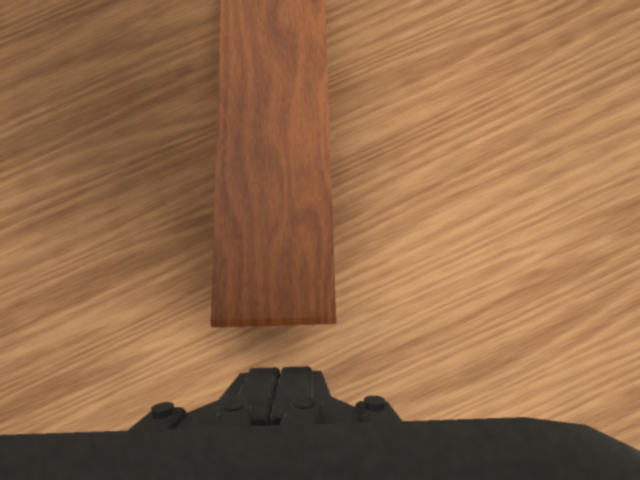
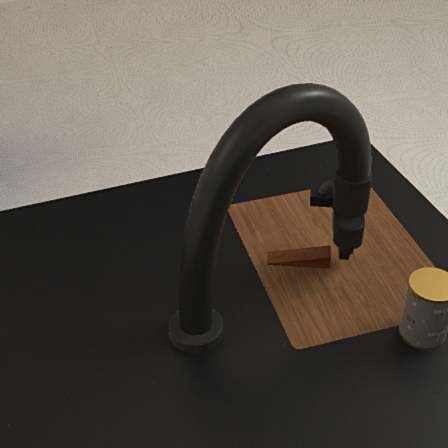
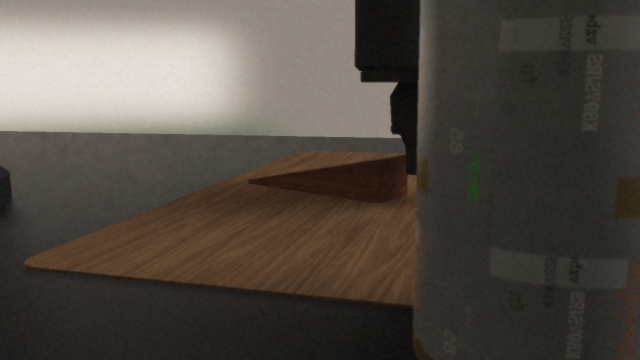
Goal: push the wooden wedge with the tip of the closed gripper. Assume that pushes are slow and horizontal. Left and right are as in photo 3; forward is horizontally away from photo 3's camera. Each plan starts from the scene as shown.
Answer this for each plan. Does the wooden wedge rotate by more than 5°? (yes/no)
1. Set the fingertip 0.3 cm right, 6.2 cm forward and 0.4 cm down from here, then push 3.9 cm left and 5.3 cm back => yes
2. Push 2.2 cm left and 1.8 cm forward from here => no
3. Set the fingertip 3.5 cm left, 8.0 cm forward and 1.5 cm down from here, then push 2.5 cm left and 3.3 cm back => yes
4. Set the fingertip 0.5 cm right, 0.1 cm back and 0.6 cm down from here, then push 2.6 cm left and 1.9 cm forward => no
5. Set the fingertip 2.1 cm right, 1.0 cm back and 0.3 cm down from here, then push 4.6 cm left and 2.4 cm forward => no
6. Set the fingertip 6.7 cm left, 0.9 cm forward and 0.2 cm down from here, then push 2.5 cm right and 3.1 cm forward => yes
